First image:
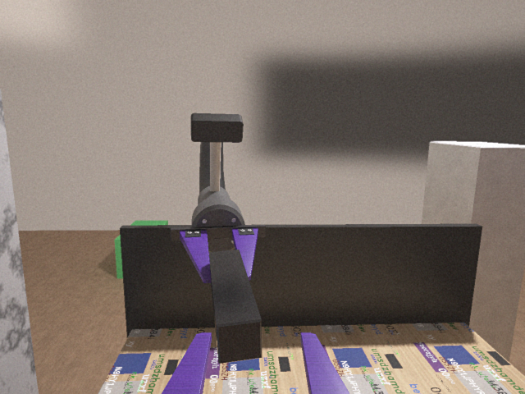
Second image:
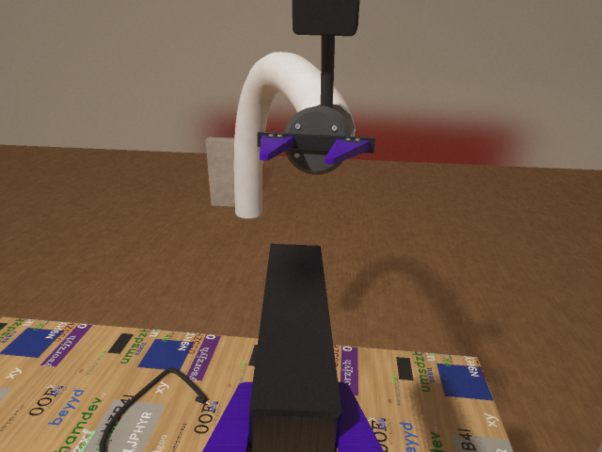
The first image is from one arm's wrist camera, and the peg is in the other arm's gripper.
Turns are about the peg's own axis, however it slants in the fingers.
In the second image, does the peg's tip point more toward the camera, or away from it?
away

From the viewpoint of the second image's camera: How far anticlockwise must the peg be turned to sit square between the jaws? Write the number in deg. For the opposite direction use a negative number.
2

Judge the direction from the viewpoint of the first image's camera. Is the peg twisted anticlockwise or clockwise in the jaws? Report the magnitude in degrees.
2 degrees anticlockwise

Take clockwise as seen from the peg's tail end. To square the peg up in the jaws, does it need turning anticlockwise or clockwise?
anticlockwise

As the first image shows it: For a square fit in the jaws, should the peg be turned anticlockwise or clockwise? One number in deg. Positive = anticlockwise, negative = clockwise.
-2
